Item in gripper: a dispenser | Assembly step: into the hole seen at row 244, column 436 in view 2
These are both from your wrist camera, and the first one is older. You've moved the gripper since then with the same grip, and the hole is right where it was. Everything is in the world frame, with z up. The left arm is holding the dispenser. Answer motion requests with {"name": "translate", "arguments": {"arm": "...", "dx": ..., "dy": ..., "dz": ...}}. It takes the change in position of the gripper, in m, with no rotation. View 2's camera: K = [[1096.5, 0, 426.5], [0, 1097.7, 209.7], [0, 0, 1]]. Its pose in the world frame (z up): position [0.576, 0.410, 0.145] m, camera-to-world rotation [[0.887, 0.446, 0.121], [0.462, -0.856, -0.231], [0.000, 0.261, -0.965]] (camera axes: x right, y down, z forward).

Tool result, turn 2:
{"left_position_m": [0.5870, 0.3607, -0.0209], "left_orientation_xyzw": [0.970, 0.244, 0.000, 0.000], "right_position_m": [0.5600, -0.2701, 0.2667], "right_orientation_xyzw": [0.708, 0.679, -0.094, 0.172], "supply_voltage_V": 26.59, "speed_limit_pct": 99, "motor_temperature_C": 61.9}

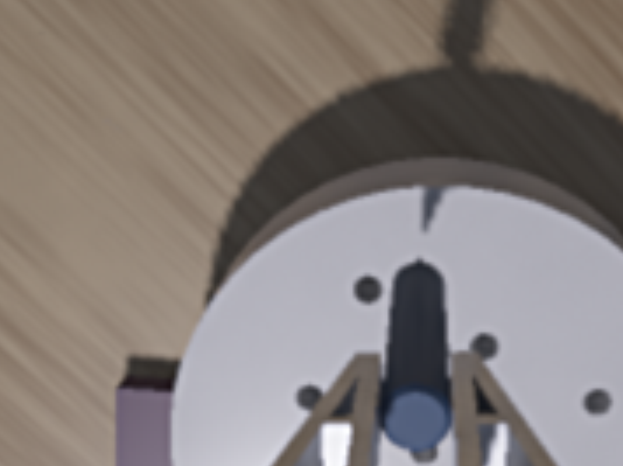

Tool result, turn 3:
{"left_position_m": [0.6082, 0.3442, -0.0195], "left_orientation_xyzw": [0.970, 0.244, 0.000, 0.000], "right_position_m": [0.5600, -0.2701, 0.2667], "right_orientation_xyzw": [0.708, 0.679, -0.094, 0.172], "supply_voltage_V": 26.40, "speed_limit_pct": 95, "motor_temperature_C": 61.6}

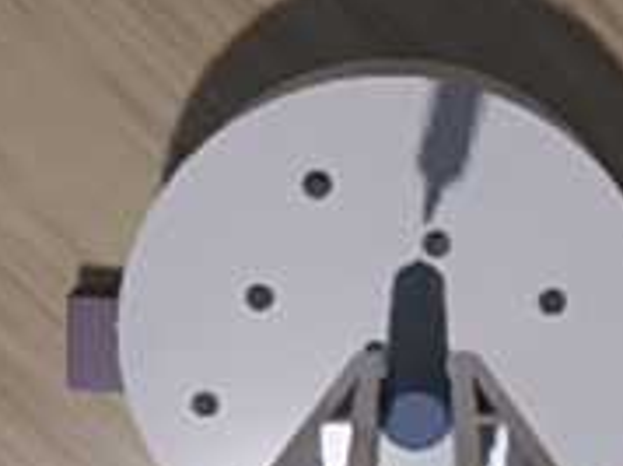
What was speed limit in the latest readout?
95%

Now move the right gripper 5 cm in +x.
{"name": "translate", "arguments": {"arm": "right", "dx": 0.0500, "dy": 0.0000, "dz": 0.0000}}

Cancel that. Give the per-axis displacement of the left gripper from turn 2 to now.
[0.0212, -0.0165, 0.0014]
